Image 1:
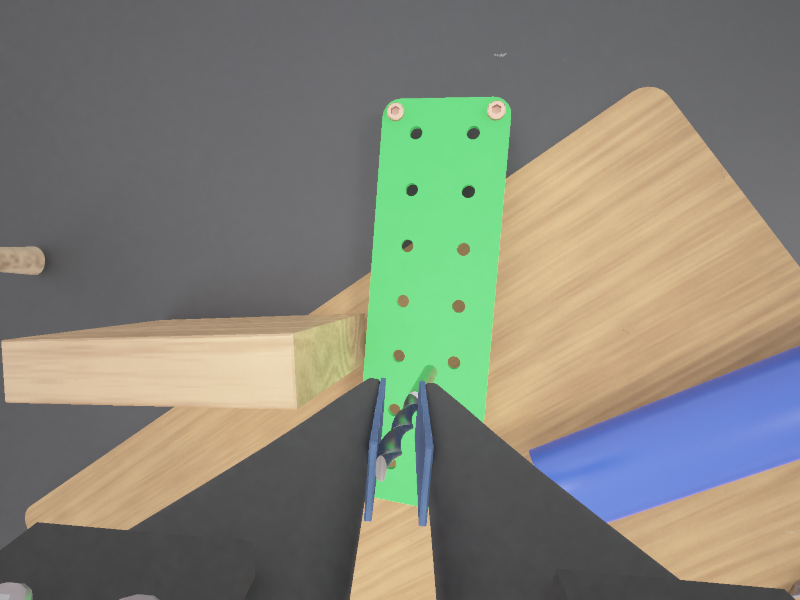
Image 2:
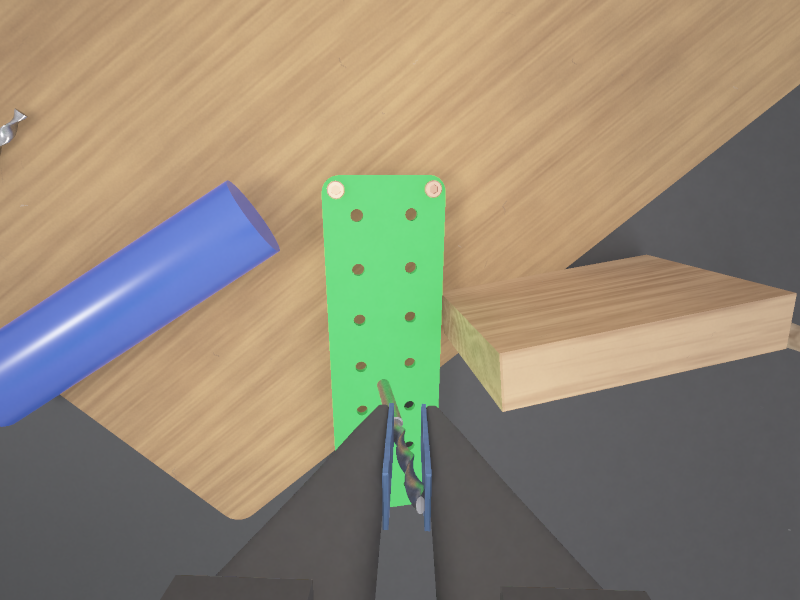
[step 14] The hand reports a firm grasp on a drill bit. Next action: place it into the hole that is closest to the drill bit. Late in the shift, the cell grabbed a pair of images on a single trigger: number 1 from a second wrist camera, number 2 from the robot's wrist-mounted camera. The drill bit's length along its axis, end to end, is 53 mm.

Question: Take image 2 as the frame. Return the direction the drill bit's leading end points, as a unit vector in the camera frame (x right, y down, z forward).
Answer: [-0.17, -0.23, 0.96]

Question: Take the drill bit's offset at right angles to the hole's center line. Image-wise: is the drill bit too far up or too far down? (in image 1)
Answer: Too far up

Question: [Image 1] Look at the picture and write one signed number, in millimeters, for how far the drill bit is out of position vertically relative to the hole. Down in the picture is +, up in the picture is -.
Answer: -6.5 mm

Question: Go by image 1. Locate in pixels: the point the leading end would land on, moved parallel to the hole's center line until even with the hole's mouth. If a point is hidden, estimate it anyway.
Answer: (445, 346)

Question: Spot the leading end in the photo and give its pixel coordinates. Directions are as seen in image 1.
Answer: (430, 371)

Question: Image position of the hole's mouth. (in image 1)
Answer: (453, 362)

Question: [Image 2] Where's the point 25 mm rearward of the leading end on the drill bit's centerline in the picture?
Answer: (396, 426)

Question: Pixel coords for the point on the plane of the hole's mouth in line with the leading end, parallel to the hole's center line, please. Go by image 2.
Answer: (368, 333)

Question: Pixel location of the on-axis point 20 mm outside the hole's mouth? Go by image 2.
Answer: (364, 338)

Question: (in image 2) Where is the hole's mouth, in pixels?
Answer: (359, 320)

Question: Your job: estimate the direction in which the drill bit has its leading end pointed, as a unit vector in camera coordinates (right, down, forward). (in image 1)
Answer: [0.23, -0.08, 0.97]

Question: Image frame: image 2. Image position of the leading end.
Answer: (383, 384)

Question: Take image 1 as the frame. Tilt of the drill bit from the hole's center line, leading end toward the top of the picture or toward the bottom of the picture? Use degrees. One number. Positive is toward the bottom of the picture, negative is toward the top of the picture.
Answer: -3

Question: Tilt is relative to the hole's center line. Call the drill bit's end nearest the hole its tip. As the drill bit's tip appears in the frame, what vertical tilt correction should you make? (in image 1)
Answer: Tip tilted down

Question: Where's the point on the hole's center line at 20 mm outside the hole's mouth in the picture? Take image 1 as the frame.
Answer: (449, 374)

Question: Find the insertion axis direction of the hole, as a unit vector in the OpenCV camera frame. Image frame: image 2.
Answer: [-0.17, -0.28, 0.95]

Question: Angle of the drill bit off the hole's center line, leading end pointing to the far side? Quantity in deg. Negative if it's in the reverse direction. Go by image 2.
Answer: 3

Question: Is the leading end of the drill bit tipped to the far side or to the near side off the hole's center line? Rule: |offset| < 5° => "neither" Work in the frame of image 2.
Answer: neither
